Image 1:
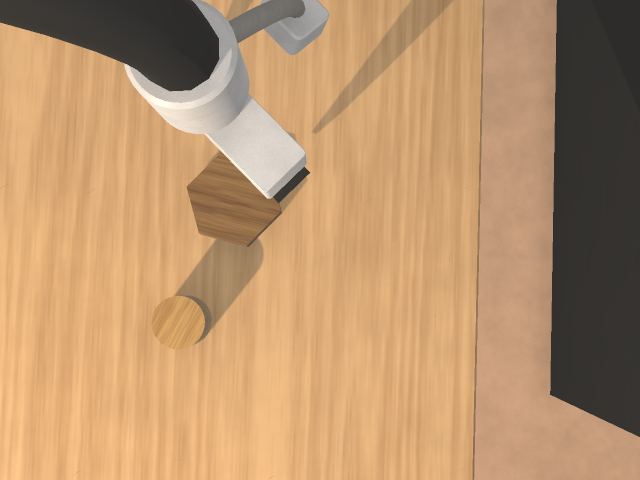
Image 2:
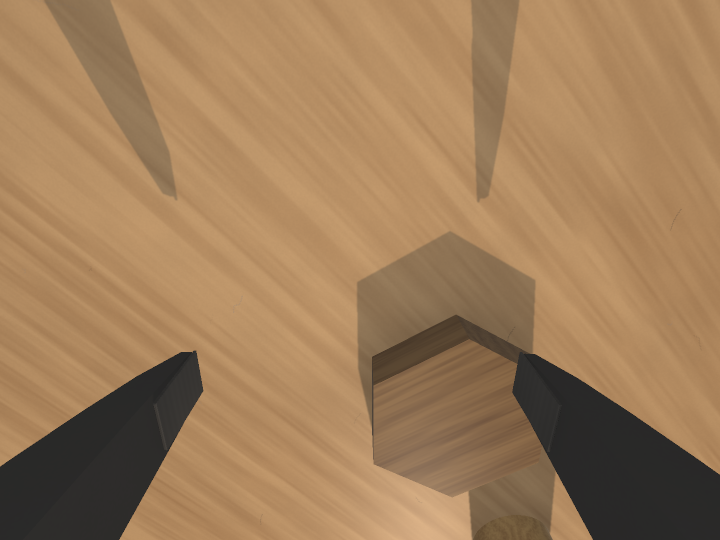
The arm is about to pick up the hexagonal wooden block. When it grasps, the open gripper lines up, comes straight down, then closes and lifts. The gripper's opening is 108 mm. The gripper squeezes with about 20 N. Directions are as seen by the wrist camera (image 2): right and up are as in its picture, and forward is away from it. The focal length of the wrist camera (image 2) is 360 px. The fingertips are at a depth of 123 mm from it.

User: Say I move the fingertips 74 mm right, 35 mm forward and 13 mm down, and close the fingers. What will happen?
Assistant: A finger hits the hexagonal wooden block on the way in.
